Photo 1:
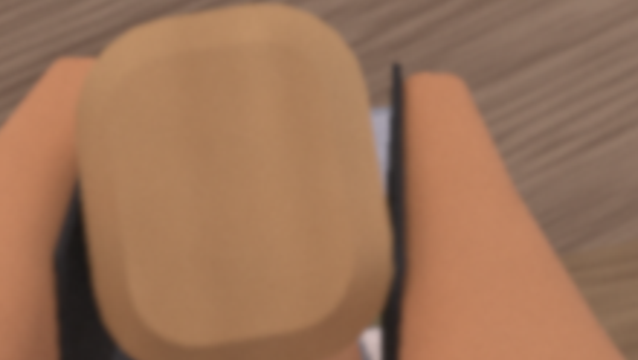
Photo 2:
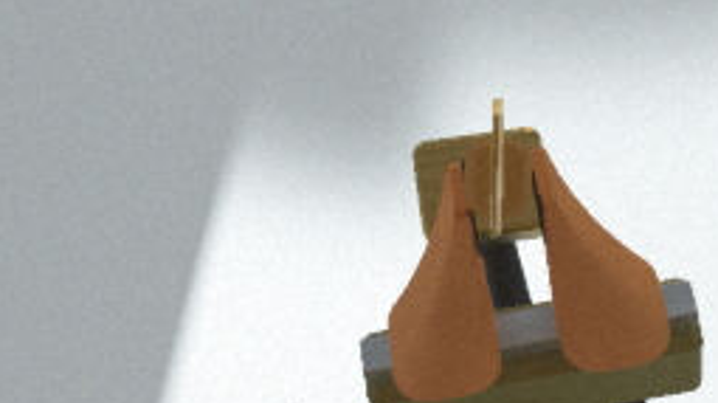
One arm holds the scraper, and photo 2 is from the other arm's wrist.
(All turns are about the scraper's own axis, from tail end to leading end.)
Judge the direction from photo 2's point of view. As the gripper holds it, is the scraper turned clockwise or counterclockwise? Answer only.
Clockwise
